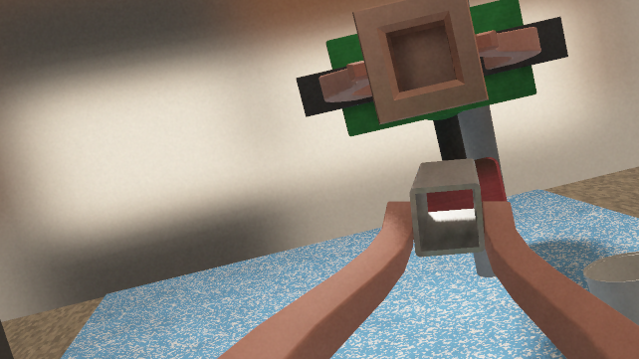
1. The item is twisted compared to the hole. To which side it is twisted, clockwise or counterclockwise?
Clockwise
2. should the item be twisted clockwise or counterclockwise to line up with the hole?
counterclockwise
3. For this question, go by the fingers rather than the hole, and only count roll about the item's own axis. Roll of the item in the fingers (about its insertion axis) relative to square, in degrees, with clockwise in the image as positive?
-5°
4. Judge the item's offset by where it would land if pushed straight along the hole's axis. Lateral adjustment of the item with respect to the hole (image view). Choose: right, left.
Left
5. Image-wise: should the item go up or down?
Up
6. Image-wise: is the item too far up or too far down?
Too far down
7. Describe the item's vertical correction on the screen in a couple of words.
Move it up
